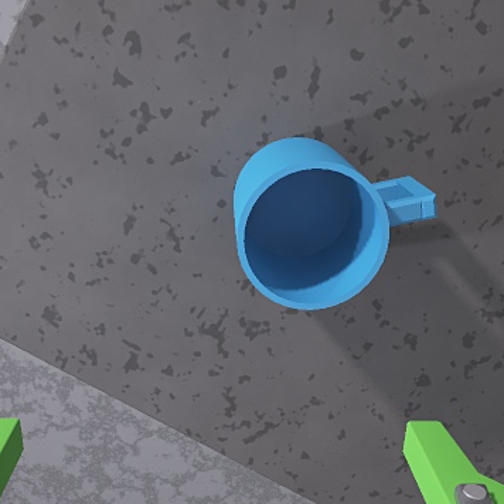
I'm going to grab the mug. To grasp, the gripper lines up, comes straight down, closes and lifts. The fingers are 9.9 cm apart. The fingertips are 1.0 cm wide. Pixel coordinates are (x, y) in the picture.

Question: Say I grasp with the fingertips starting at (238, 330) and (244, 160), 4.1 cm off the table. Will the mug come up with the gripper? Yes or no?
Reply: No
